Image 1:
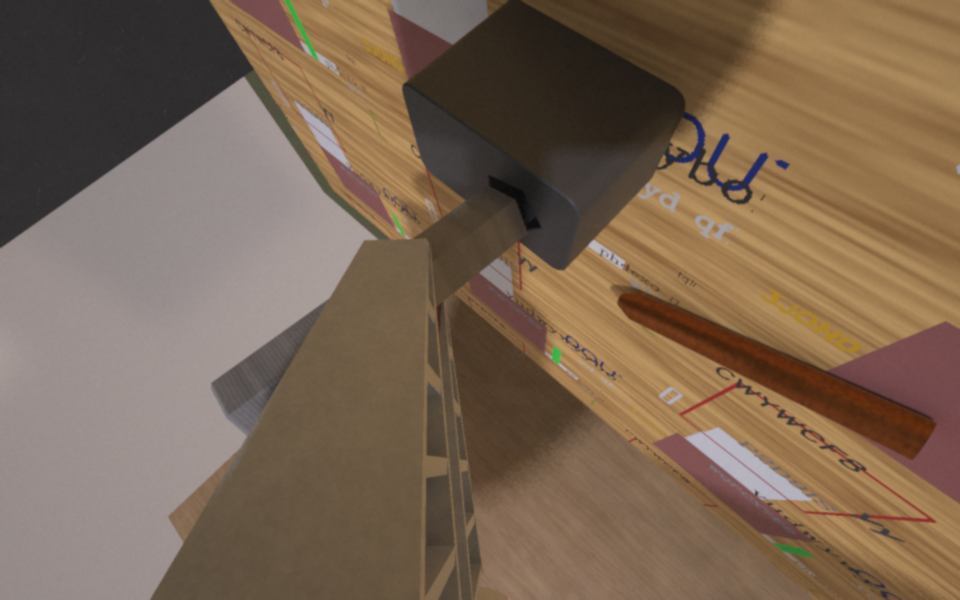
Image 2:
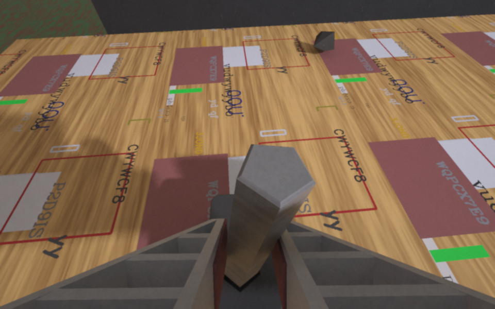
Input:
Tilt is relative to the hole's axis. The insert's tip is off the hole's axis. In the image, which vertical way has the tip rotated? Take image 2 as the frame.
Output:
Down
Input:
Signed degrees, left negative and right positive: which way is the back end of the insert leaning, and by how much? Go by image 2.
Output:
+8°
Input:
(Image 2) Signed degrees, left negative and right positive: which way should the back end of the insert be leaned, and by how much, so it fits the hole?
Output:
-8°
